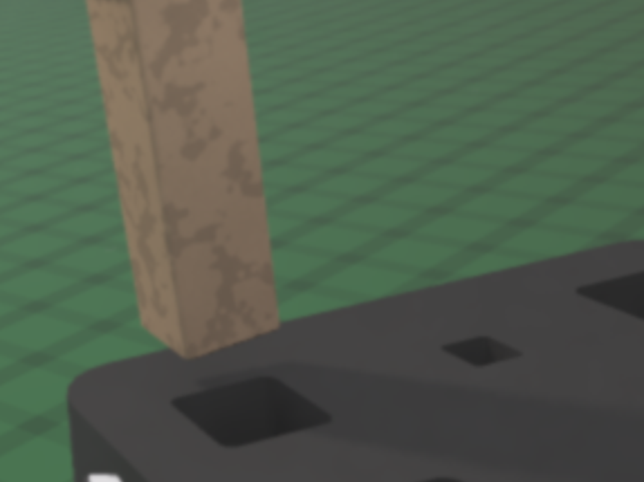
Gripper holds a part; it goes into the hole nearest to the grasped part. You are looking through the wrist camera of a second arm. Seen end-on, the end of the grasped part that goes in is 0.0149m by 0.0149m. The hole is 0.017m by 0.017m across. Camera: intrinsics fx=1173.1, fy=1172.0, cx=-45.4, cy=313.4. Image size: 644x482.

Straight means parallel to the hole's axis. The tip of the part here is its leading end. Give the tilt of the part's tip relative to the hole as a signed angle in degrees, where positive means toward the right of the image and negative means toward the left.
+6°
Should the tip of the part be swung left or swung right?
It should be swung left.
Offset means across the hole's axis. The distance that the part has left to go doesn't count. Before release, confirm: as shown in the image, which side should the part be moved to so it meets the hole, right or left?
Right
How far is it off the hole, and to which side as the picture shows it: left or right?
5.2 mm to the left
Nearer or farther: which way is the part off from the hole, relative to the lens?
Farther
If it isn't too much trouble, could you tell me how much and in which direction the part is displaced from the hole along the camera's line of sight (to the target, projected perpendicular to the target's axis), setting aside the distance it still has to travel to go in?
9.1 mm away from the camera
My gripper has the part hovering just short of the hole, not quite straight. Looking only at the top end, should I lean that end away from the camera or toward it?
Away from the camera.
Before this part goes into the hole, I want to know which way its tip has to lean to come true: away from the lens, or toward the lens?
Toward the lens
